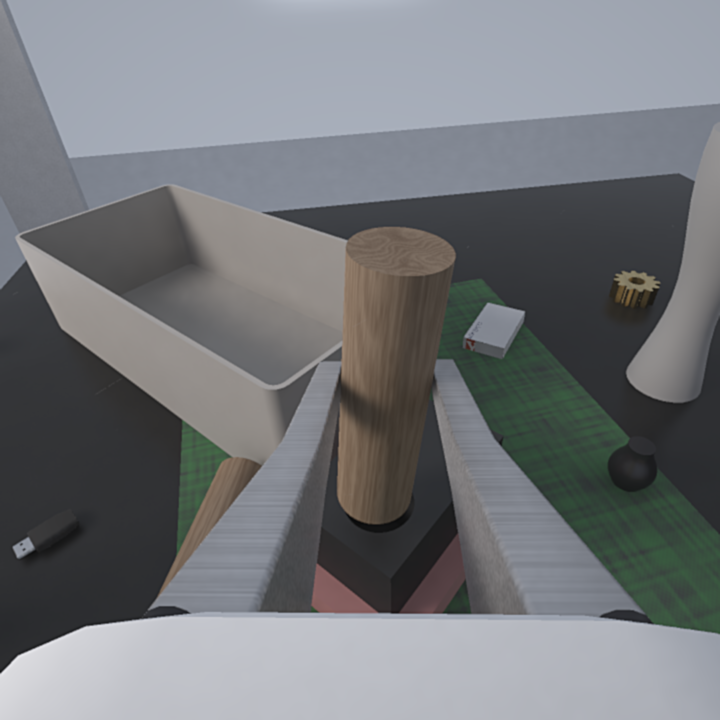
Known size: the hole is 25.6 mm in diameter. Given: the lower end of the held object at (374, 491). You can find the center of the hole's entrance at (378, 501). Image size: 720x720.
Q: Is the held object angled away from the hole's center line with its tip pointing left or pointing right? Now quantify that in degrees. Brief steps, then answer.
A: Tip at (374, 491)
50 mm back along its center line: (386, 378)
If it were straight, that would be at (368, 378)
The difference has a component of 17.6 px right
At about 3.66 px/mm, that's 17.6 / 3.66 = 4.8 mm
Its top leans asin(4.8 / 50) = 6° that way, so its tip points left
Answer: 6° left
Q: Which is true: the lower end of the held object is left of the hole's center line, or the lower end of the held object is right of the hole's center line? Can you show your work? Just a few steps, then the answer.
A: Tip at (374, 491), hole at (378, 501)
Gap along the axis ≈ 12.7 mm
Pushed straight in, it lands at (375, 513)
Its miss has a component of 4.3 px left
Scale that way ≈ 2.81 px/mm
Offset = 4.3 / 2.81 = 1.5 mm
Answer: left
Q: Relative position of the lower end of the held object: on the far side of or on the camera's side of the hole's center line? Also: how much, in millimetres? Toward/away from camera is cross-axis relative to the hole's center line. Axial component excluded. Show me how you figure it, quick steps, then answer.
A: Tip at (374, 491), hole at (378, 501)
Gap along the axis ≈ 12.7 mm
Pushed straight in, it lands at (375, 513)
Its miss has a component of 12.4 px towards the camera
Scale that way ≈ 2.4 px/mm
Offset = 12.4 / 2.4 = 5.2 mm
Answer: 5.2 mm to the camera's side
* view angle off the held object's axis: 37°
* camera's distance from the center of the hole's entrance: 18.5 cm
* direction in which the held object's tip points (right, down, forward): [-0.05, 0.78, 0.62]
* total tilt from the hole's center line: 6°
